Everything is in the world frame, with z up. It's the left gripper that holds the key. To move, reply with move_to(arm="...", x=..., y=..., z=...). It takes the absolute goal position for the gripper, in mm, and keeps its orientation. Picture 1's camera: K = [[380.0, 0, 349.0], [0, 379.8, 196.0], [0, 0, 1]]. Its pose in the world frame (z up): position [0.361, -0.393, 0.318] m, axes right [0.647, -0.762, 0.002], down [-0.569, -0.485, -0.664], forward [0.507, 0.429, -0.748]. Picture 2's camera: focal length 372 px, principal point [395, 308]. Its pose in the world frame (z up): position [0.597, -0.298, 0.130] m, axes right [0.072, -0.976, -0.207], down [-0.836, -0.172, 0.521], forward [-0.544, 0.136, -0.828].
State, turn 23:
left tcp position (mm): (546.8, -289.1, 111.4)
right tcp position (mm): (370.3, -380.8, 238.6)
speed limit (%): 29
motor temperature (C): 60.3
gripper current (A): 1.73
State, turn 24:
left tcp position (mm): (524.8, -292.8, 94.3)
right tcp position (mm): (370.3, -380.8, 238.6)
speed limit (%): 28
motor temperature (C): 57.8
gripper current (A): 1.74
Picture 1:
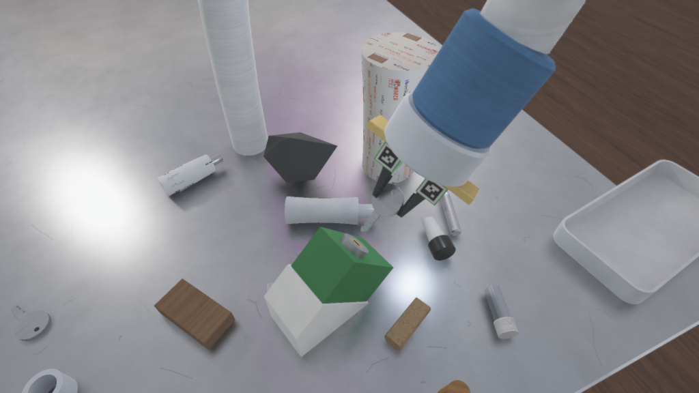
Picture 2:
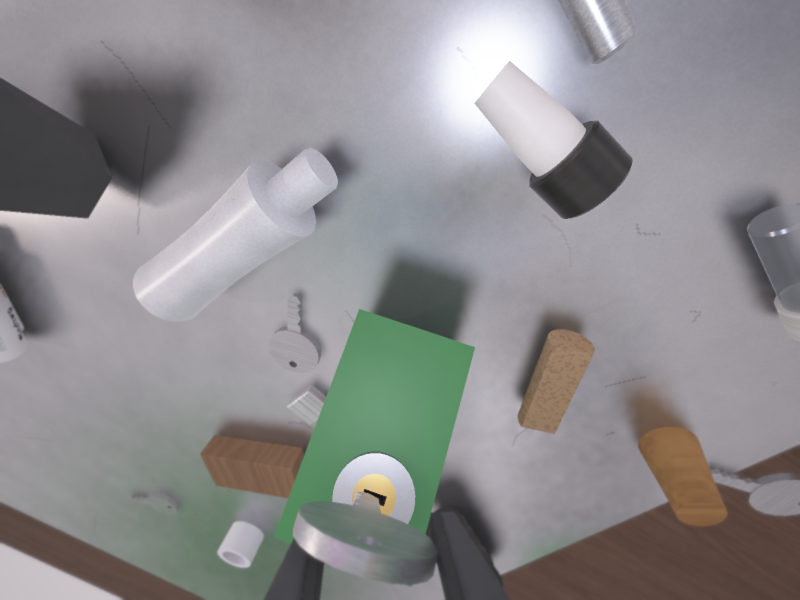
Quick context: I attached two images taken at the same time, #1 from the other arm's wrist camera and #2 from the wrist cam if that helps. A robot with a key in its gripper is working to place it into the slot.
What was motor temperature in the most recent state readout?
57.8 C

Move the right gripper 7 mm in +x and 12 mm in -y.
move_to(arm="right", x=377.3, y=-392.8, z=238.6)
